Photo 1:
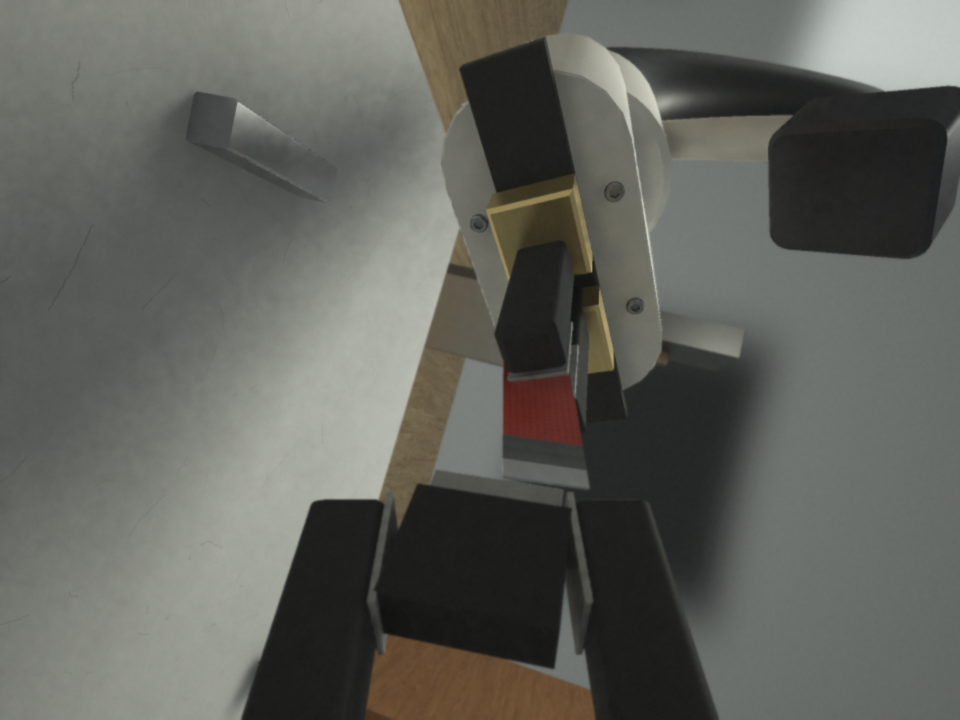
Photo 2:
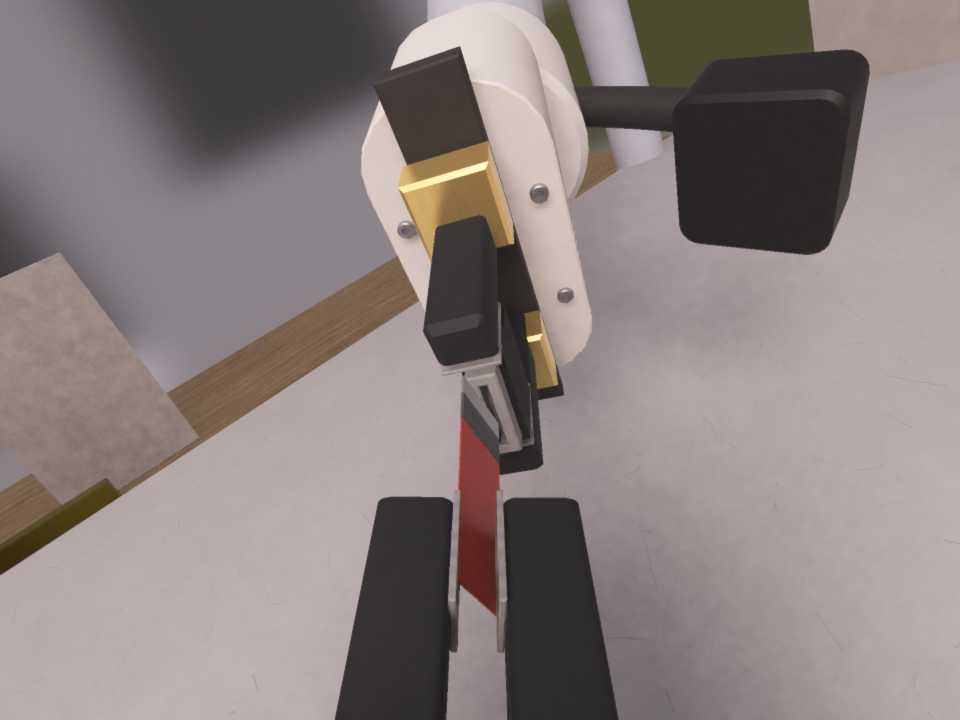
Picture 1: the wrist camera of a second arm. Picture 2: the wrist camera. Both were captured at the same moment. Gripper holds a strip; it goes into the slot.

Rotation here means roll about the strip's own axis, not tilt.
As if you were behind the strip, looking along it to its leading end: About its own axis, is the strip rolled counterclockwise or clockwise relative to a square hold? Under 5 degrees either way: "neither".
Counterclockwise
